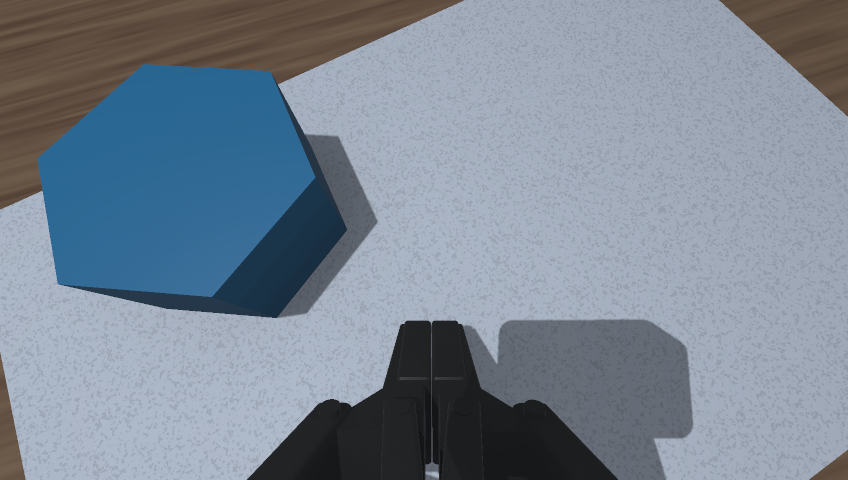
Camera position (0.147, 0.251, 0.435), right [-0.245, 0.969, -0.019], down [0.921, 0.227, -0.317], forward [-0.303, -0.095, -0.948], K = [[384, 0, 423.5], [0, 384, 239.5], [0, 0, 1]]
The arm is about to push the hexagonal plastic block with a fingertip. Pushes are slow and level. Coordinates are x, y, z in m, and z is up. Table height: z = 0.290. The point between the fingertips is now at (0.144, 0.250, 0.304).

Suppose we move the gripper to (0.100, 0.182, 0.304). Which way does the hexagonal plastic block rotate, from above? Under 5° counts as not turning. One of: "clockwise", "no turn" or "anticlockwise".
anticlockwise

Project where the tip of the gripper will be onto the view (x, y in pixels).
(284, 192)

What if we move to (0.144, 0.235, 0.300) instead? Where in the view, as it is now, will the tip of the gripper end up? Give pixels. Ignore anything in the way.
(390, 346)

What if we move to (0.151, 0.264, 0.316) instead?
(472, 393)
